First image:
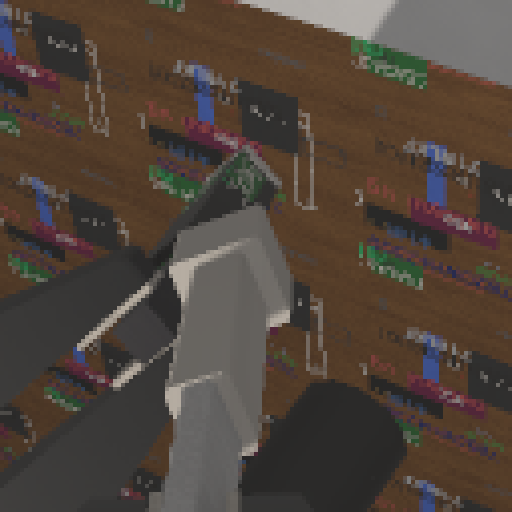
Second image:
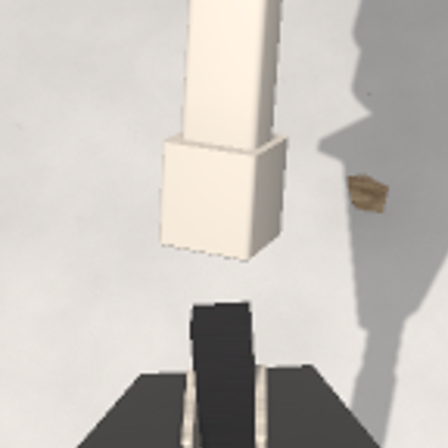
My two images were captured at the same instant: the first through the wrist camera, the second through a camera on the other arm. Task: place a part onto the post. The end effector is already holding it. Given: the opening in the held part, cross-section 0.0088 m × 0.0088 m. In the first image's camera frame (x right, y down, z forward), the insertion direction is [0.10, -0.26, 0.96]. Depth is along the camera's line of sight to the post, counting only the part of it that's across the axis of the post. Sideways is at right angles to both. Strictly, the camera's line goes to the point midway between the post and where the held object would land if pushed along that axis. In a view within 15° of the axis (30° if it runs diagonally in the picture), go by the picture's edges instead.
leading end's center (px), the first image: [235, 257]
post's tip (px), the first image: [144, 334]
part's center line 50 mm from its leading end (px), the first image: [217, 385]
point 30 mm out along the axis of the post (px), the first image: [106, 394]
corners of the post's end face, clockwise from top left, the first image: [111, 331], [145, 302], [177, 338], [143, 366]
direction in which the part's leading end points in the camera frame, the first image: [0.01, -0.35, 0.94]
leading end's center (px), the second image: [220, 239]
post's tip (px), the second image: [220, 314]
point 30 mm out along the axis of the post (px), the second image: [204, 103]
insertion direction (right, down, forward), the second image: [0.05, 0.96, 0.28]
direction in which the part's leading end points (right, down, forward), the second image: [-0.08, 0.96, 0.27]
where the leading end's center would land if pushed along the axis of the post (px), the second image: [222, 259]
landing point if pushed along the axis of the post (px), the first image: [238, 252]
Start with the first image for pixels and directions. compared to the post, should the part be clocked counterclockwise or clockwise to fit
counterclockwise
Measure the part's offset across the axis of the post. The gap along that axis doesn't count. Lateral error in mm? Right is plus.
6.4 mm
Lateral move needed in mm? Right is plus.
-6.4 mm
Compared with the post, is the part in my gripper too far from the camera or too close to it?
It's too close to the camera.
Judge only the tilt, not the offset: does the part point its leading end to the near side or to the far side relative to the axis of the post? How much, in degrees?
near side, 2°
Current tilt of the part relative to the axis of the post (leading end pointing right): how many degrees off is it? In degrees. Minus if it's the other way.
-7
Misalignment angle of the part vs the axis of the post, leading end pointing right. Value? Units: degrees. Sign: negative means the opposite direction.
-7
